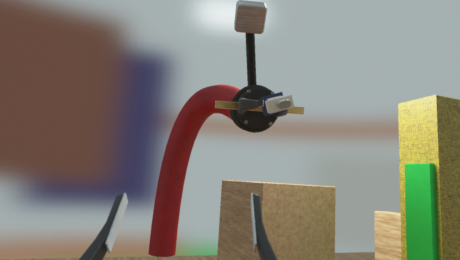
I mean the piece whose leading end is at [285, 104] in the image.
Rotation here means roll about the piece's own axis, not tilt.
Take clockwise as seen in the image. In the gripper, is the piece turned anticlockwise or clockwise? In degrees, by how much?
Anticlockwise, 19°
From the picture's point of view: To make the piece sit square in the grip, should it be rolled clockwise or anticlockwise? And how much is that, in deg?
Clockwise, 19°
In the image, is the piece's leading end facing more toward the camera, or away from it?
Toward
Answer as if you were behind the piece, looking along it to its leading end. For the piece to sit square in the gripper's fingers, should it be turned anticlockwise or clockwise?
Anticlockwise
